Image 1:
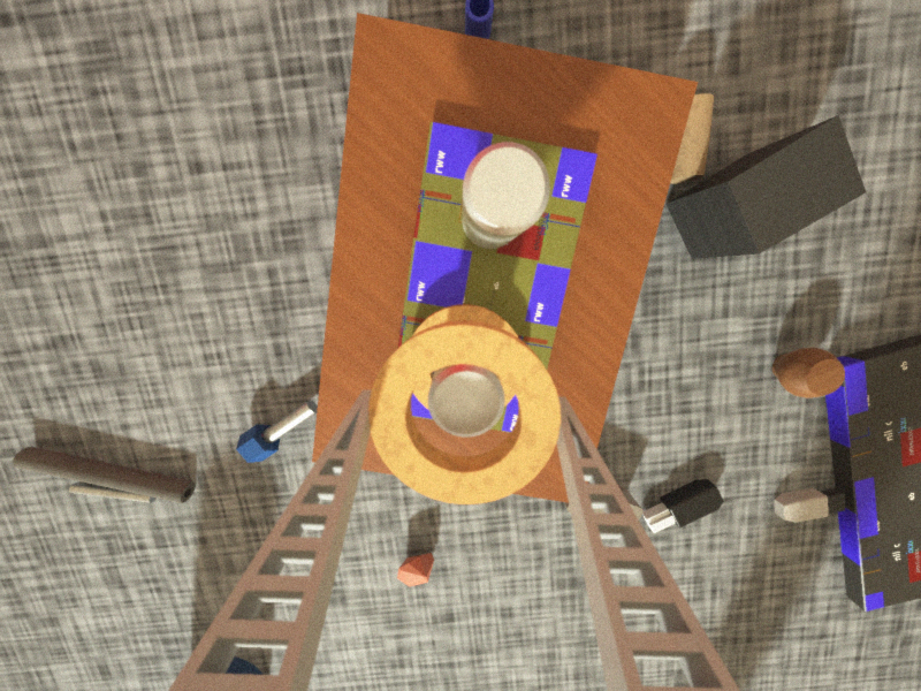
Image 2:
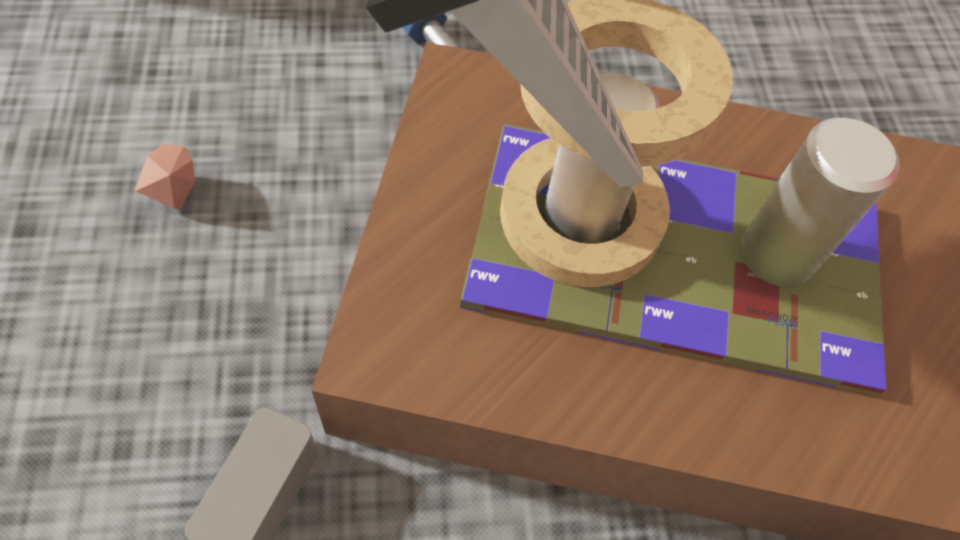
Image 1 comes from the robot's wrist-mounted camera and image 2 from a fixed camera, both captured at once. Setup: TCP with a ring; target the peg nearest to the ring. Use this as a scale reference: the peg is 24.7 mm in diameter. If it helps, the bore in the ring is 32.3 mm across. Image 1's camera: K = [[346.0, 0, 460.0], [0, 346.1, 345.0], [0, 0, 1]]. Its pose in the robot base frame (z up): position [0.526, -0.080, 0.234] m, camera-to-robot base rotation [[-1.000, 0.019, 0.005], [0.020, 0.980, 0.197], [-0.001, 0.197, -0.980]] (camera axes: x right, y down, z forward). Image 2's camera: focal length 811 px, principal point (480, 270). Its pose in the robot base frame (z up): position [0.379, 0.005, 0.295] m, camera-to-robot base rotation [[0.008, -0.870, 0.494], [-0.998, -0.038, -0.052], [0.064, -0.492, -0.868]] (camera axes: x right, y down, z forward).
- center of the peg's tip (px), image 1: (466, 403)
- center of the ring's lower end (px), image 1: (464, 407)
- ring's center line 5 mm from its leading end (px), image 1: (463, 414)
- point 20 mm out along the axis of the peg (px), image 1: (467, 431)
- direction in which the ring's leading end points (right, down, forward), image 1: [0.05, -0.22, 0.97]
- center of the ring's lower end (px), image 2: (621, 89)
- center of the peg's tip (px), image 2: (617, 101)
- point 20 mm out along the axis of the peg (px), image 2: (634, 47)
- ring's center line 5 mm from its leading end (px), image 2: (624, 75)
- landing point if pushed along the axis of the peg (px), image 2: (617, 100)
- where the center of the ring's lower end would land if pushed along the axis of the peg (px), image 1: (464, 402)
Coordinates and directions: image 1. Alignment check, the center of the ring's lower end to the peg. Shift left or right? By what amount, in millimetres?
right, 0.7 mm
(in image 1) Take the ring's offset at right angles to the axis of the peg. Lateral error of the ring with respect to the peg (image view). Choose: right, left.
Left
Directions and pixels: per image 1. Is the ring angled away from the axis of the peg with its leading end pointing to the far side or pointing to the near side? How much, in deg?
near side, 1°
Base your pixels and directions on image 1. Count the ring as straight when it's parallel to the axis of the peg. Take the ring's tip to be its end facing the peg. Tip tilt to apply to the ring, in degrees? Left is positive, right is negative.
+3°
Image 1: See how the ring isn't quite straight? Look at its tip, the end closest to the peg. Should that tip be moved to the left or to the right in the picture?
Left
